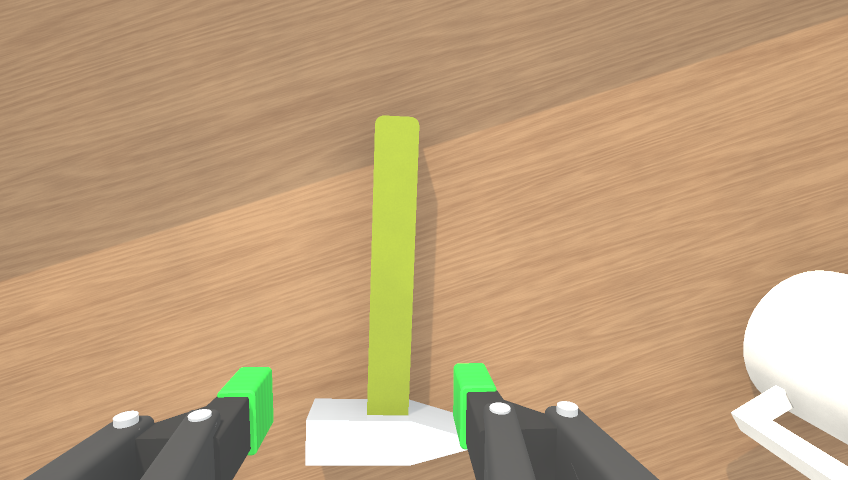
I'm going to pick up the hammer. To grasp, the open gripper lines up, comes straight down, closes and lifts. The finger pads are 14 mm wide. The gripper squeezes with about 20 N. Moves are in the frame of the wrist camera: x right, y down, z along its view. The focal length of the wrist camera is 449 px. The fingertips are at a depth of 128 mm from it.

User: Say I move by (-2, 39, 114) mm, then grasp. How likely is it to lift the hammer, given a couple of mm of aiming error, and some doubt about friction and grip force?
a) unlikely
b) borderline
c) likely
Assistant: a

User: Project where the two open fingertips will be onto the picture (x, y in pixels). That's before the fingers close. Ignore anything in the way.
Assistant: (340, 394) and (435, 392)
